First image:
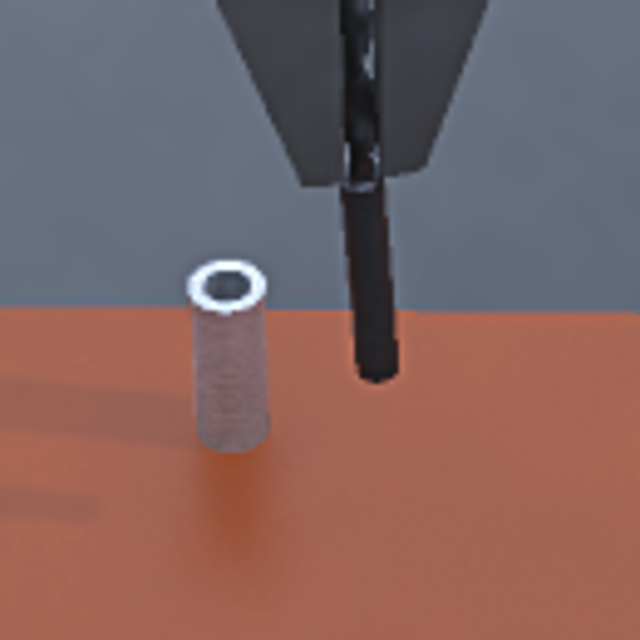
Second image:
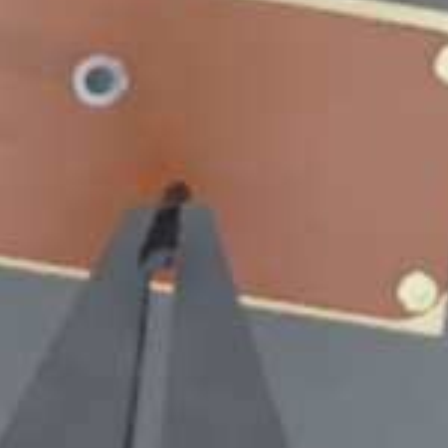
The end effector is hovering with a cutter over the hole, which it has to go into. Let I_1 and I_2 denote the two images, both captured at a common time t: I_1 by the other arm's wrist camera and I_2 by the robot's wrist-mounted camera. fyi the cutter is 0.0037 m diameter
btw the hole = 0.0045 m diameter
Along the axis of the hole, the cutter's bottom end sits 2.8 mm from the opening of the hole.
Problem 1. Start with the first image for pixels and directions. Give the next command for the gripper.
Swing the cutter's rear end 3 degrees right, pivoting on its leading end. Shift the cutter 13 mm left and 15 mm to the far side. Then slide it straight in.
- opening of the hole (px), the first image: x=226, y=285
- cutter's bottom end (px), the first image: x=378, y=370
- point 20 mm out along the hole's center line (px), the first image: x=218, y=111
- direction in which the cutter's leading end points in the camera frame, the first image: [0.06, 0.80, 0.60]
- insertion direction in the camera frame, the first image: [0.00, 0.82, 0.57]
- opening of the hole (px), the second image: x=99, y=80
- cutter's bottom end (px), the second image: x=178, y=194
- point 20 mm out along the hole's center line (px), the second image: x=91, y=83
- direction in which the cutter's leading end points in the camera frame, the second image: [0.00, 0.02, 1.00]
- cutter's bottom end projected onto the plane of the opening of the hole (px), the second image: x=177, y=192
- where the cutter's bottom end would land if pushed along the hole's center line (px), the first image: x=378, y=395
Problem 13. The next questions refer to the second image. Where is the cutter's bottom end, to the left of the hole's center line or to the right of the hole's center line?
right
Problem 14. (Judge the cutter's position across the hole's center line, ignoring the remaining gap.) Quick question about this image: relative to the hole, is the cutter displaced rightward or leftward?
It's displaced rightward.
